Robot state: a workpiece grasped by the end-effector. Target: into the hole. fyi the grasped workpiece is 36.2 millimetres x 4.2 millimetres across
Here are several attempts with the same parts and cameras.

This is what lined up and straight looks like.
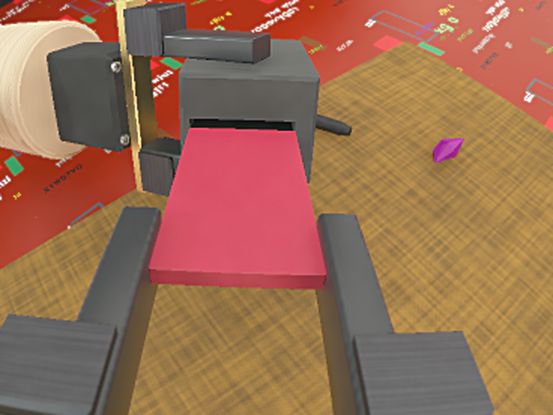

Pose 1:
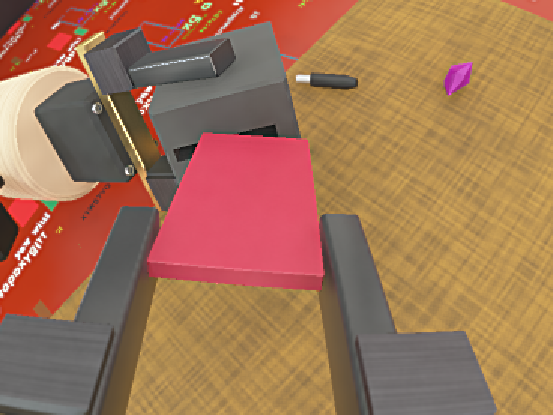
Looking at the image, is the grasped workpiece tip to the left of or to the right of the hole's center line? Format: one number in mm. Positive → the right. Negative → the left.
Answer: 10
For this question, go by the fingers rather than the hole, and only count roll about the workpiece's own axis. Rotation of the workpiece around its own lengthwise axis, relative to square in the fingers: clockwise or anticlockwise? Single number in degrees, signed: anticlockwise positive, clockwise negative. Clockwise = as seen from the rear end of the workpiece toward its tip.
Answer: 0
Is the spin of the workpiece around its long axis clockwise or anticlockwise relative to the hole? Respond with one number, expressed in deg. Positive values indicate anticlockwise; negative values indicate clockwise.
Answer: -17
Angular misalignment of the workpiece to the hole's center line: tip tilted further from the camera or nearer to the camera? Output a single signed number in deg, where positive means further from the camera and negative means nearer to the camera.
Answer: 10
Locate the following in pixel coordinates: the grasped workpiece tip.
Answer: [255, 141]
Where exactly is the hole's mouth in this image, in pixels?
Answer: [225, 143]
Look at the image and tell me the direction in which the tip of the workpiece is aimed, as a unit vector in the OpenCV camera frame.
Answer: [0.12, -0.47, 0.87]
